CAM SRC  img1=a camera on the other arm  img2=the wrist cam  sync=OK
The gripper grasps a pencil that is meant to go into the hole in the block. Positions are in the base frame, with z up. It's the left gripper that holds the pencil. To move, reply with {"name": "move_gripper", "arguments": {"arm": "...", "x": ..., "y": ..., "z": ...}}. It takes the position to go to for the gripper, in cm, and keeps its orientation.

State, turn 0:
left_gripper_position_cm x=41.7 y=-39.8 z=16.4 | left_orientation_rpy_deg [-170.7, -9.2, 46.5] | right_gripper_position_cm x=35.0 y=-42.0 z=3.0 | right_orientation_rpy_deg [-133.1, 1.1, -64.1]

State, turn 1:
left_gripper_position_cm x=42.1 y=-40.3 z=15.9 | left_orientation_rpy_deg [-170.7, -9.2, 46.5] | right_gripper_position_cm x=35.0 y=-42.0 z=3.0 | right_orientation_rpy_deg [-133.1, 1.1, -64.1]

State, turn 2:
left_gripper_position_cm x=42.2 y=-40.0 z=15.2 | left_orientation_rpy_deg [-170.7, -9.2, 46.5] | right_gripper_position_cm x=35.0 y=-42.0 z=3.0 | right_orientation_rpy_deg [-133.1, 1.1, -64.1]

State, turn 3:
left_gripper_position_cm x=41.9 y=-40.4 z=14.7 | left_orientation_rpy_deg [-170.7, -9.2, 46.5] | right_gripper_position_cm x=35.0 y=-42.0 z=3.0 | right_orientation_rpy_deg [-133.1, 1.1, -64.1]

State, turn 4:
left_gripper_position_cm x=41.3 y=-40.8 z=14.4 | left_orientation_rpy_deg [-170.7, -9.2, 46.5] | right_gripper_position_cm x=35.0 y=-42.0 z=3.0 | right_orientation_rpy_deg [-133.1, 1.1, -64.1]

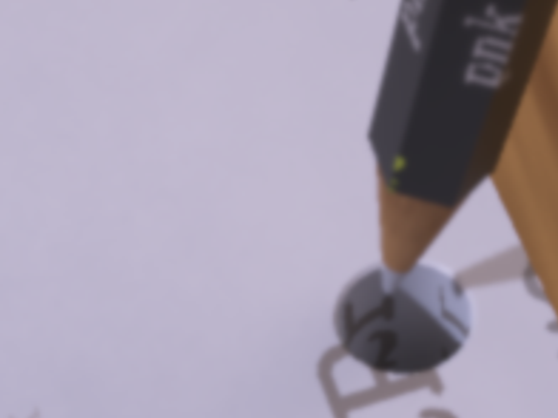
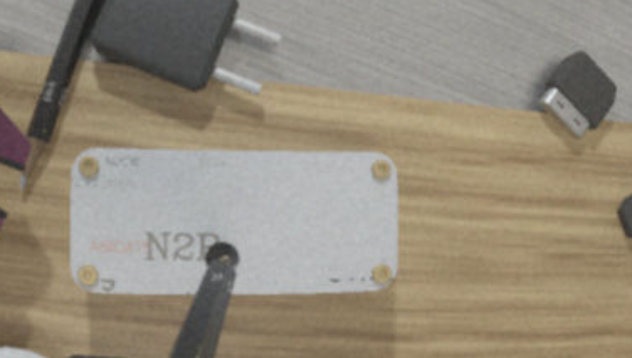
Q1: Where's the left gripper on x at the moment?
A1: 41.3
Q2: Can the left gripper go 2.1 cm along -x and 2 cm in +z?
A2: {"name": "move_gripper", "arguments": {"arm": "left", "x": 39.2, "y": -40.8, "z": 16.4}}
